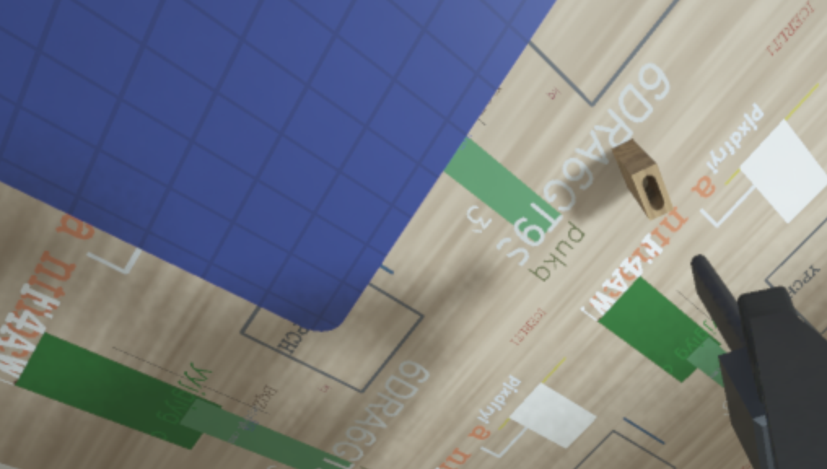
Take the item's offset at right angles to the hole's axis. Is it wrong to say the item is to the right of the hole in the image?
Yes

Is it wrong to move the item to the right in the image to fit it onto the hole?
No

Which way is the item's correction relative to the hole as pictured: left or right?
Right

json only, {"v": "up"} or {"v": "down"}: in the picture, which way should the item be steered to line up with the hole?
{"v": "up"}

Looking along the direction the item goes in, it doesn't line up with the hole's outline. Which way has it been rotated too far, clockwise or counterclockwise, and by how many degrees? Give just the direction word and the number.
clockwise 8.2

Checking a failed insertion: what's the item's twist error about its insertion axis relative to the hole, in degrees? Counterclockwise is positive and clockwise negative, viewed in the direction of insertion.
-8.2°

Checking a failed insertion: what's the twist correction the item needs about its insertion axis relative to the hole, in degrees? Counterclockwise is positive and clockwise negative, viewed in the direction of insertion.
8.2°
